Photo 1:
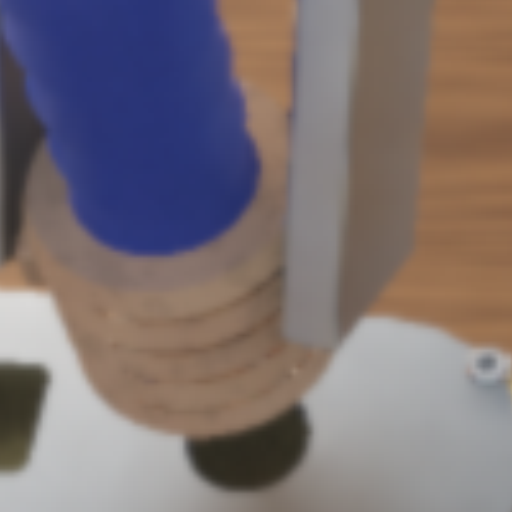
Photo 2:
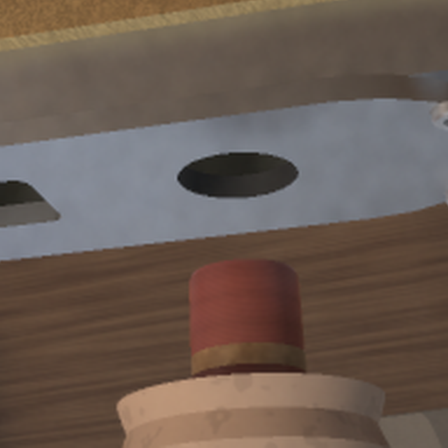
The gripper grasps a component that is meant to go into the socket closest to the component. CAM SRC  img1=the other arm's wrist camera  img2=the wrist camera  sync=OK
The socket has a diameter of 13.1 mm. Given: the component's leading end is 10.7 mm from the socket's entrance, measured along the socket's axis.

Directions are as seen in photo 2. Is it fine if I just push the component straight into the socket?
Yes. It's lined up and straight, so push it straight in.
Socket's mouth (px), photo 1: (247, 436)
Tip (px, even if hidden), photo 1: (230, 383)
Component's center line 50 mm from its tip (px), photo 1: (128, 63)
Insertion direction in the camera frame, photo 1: [0.09, 0.49, 0.86]
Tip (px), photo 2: (243, 275)
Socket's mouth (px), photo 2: (237, 176)
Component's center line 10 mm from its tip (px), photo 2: (249, 379)
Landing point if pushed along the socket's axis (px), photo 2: (238, 176)
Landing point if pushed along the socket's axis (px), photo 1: (247, 436)
